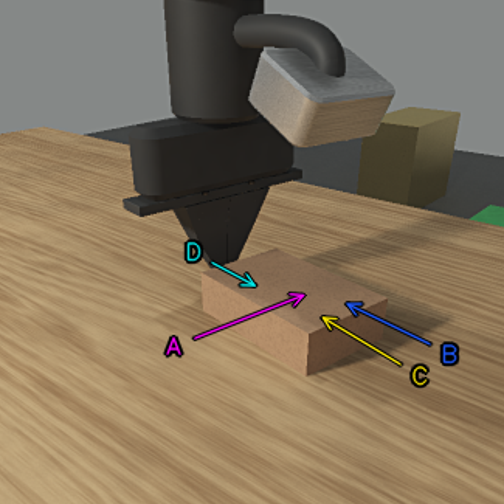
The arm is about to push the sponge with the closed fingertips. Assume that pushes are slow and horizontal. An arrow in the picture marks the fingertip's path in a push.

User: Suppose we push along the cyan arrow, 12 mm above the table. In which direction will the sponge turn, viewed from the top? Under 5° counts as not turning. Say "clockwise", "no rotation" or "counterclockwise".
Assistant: no rotation

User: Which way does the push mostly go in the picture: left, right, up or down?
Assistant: right

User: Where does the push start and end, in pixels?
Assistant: From [211, 262] to [254, 285]
